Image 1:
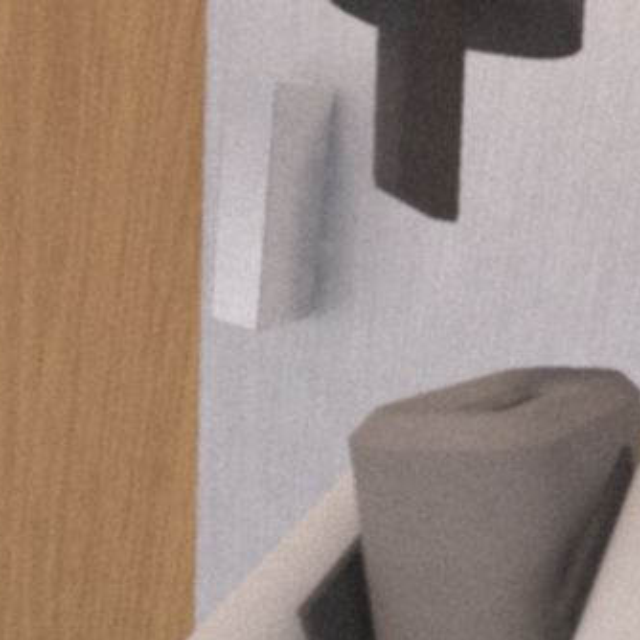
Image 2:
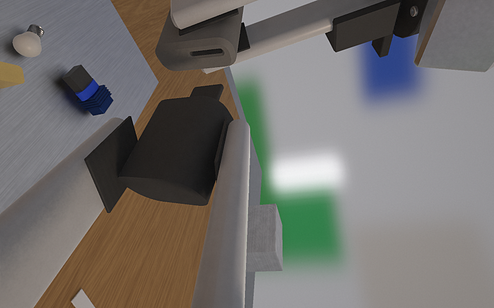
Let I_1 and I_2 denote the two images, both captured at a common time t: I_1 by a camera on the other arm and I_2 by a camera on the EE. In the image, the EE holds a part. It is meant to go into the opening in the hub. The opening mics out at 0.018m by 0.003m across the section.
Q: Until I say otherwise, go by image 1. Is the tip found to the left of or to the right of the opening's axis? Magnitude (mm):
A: 6.8 mm left
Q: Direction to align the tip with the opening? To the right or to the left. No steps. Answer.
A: right
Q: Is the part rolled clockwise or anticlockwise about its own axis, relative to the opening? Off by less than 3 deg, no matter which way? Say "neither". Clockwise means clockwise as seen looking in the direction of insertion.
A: anticlockwise
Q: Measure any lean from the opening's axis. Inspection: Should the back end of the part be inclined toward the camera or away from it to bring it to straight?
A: The back end should be inclined 5.3° toward the camera.
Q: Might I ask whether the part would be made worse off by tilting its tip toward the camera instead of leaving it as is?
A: Yes
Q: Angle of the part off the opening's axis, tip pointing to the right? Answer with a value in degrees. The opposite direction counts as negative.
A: -7.8
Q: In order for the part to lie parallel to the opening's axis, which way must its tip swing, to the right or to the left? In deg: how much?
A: 7.8 deg right
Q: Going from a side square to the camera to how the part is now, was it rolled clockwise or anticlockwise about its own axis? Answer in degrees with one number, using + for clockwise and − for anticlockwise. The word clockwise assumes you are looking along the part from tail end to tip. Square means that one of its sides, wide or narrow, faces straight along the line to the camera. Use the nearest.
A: +16.9
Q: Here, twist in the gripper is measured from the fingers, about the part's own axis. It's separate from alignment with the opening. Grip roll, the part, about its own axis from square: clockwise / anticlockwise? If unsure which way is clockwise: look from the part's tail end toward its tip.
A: anticlockwise
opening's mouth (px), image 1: (514, 396)
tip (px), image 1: (419, 206)
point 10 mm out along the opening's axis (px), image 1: (505, 290)
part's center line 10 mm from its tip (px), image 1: (424, 88)
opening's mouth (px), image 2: (205, 53)
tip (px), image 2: (208, 87)
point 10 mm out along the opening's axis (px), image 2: (202, 67)
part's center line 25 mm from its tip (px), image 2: (191, 126)
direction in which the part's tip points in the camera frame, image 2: [0.23, -0.84, 0.50]
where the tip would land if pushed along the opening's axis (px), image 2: (213, 62)
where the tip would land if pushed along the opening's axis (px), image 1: (440, 397)
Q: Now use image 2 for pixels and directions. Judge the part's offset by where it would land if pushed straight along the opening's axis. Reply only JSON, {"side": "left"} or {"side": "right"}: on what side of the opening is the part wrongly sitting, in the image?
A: {"side": "right"}
